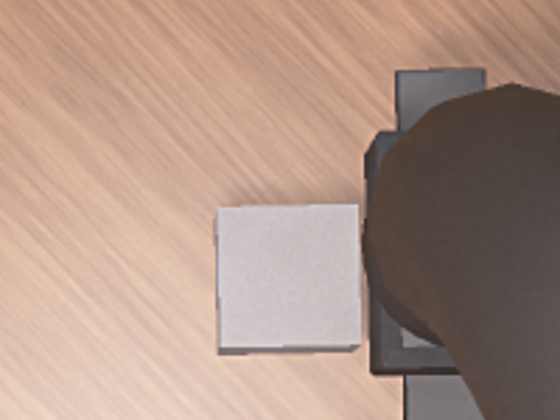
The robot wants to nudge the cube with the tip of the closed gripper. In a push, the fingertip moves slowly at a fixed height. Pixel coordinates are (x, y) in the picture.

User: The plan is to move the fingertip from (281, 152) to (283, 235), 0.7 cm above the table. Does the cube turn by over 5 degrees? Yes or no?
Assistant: No
